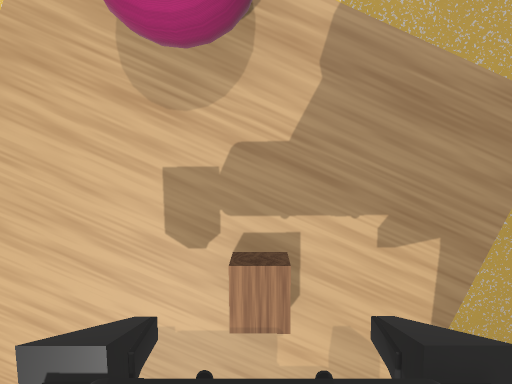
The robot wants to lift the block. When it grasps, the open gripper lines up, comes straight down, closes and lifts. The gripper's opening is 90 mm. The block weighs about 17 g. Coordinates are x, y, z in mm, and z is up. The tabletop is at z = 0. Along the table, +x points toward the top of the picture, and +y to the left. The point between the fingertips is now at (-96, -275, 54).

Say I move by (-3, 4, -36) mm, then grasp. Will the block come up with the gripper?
Yes.

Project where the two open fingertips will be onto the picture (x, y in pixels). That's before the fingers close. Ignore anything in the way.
(171, 298) and (341, 298)

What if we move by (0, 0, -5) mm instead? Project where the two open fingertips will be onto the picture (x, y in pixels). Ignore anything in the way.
(161, 322) and (367, 321)

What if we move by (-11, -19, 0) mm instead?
(202, 351) and (414, 351)

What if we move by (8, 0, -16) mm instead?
(167, 293) and (360, 293)

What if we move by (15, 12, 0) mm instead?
(128, 292) and (343, 291)

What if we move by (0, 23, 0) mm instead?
(105, 327) and (316, 326)

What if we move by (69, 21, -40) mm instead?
(136, 163) and (310, 162)
